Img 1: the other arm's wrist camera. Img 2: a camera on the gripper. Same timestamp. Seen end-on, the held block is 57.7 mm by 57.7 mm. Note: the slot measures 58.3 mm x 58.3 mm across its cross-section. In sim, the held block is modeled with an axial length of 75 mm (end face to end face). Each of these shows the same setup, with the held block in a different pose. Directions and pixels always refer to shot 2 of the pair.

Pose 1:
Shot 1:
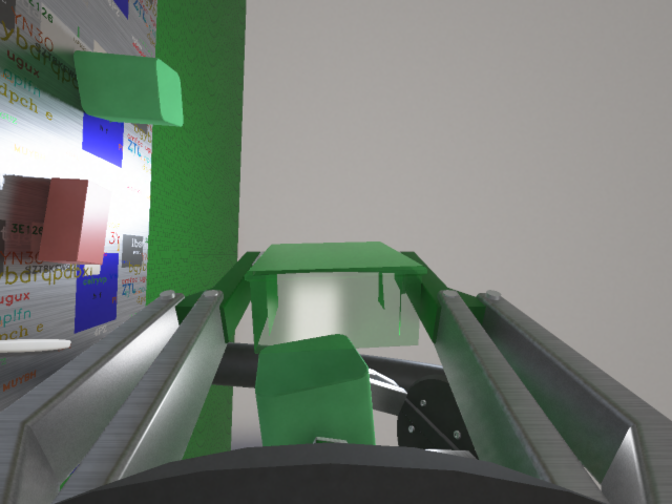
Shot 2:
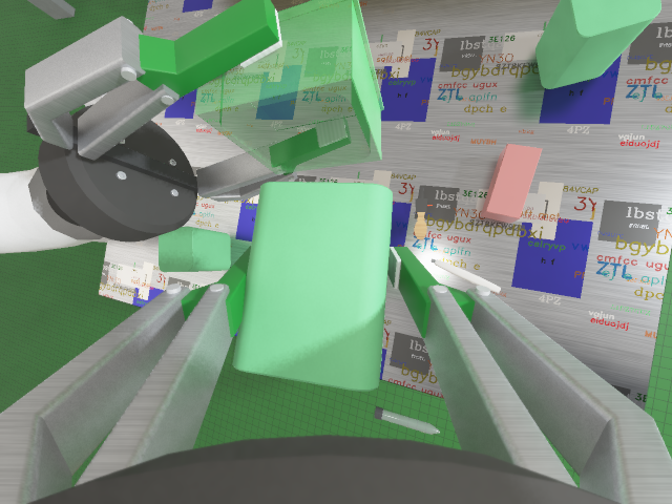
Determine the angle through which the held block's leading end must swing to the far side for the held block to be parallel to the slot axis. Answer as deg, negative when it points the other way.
-3
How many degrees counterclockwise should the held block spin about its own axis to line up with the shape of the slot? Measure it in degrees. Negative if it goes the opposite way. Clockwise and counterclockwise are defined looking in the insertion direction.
7

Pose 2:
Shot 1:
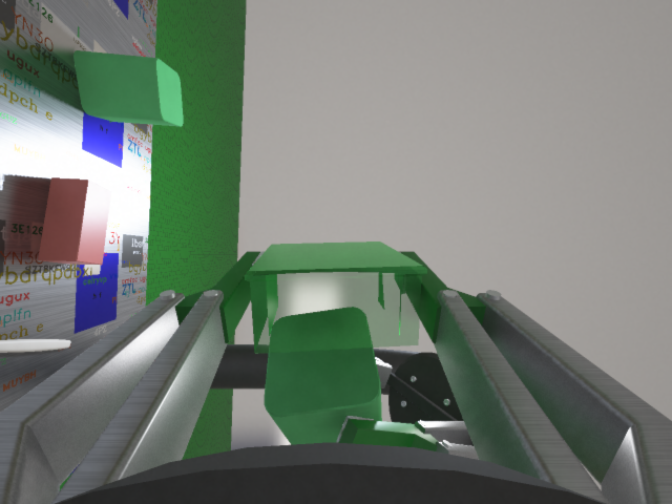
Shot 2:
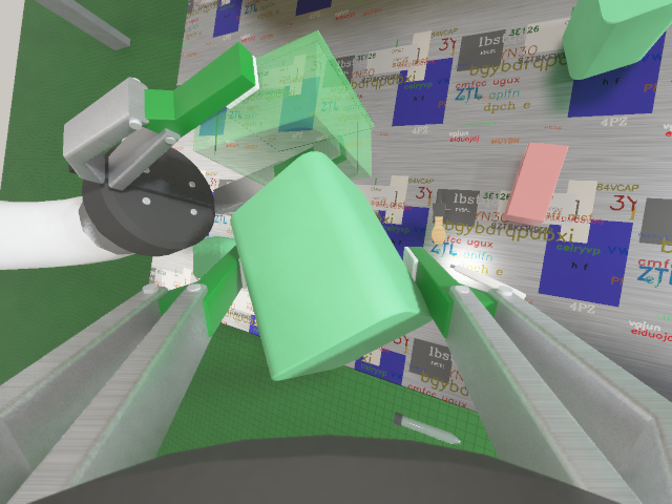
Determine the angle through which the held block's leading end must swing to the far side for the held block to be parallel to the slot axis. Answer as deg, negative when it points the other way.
-25
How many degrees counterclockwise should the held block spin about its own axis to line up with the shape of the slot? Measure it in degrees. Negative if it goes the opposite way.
-2
